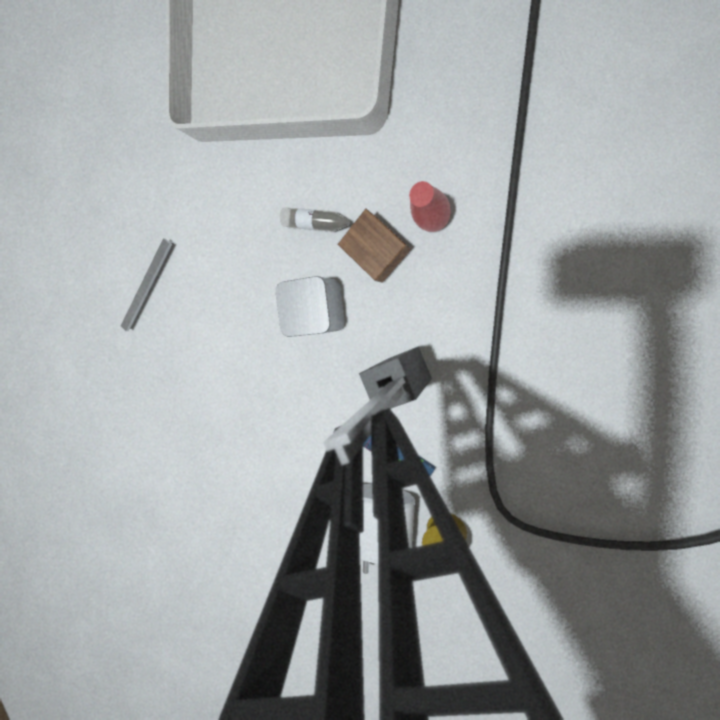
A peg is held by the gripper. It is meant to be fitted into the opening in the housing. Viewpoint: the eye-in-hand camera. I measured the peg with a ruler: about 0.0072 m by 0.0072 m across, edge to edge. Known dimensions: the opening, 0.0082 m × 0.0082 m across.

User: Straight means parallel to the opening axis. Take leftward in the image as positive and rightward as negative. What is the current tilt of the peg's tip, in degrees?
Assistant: 2°
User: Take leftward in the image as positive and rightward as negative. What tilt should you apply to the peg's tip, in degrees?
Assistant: -2°
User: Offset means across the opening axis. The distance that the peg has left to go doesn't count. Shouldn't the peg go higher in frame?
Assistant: No
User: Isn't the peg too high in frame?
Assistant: Yes
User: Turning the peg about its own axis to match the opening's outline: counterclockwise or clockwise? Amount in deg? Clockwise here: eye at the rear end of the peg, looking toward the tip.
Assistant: clockwise, 1°
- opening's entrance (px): [386, 386]
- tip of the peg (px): [398, 386]
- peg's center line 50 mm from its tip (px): [372, 415]
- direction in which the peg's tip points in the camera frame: [0.28, -0.13, 0.95]
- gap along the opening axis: 6 mm
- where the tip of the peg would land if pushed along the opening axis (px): [401, 384]
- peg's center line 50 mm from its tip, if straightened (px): [367, 415]
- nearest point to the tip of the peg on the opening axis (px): [383, 389]
